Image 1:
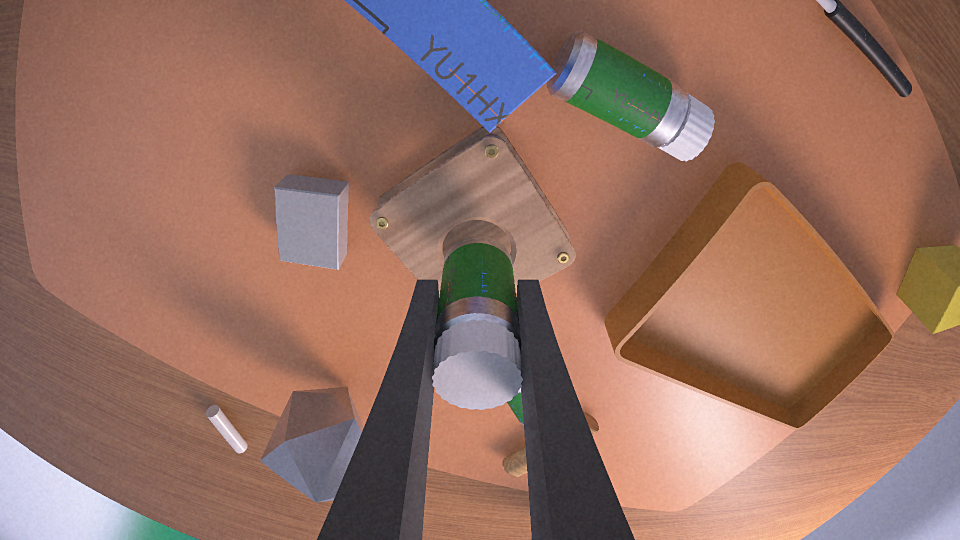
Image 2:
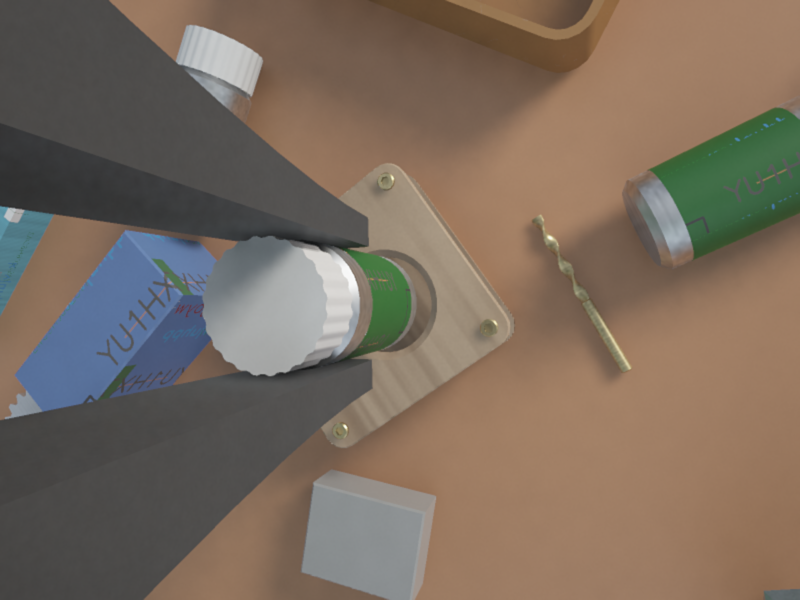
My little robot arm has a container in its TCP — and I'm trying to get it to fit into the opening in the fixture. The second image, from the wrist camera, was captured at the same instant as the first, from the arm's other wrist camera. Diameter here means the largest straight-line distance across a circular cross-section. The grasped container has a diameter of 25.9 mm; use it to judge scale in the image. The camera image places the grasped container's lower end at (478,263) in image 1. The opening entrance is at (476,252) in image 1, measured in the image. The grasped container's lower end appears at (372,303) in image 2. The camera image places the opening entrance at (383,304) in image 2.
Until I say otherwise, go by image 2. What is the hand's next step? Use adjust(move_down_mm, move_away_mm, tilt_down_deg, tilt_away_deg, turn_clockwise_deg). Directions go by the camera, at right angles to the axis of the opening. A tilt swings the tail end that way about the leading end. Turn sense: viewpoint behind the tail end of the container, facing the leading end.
adjust(0.6, -0.3, 0, 0, 0)

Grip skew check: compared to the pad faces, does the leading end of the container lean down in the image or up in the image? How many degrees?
0°
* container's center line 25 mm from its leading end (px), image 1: (477,303)
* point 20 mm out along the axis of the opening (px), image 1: (476,281)
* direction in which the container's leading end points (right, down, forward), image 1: [0.00, -0.55, 0.83]
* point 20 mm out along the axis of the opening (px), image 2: (359,305)
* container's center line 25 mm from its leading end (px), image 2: (338,304)
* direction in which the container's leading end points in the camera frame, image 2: [0.28, -0.02, 0.96]
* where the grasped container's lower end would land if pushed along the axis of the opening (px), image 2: (382,302)
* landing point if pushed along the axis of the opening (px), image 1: (478,251)

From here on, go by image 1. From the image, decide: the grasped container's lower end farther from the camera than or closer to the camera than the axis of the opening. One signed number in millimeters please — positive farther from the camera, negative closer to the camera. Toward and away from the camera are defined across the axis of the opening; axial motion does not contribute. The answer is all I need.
-0.3
